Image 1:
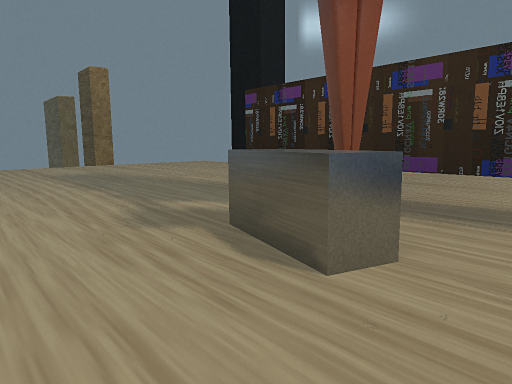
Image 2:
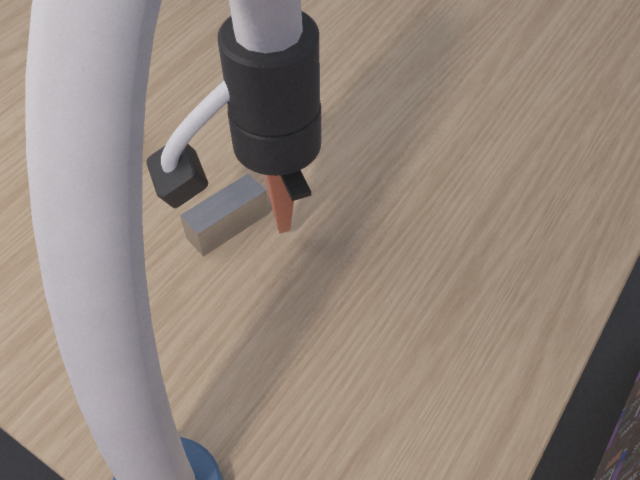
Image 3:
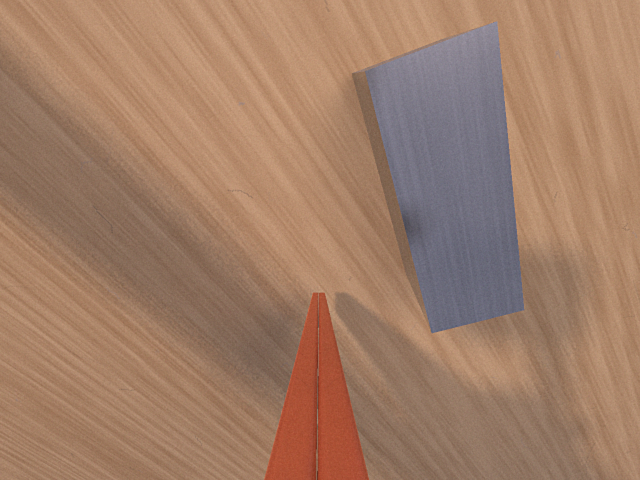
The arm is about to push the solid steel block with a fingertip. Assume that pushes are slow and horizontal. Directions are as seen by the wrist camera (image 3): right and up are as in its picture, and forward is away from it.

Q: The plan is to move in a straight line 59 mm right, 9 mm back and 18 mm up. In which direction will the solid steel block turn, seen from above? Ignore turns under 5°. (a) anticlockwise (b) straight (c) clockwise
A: a
